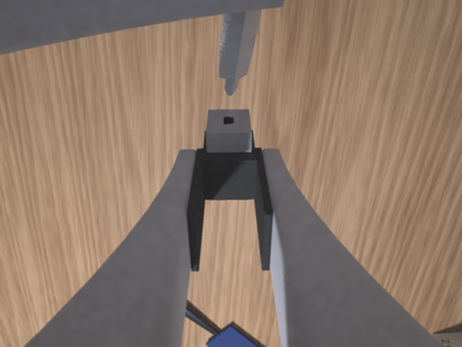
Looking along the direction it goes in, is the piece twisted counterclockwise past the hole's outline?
No.

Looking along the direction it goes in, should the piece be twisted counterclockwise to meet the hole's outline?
Yes.

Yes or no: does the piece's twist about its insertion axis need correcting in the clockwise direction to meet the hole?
No

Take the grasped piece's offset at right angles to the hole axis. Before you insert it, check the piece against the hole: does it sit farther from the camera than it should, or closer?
Closer

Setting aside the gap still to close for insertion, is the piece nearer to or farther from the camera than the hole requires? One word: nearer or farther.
nearer

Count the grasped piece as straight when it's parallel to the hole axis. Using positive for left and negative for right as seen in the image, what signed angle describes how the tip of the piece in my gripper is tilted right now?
9°
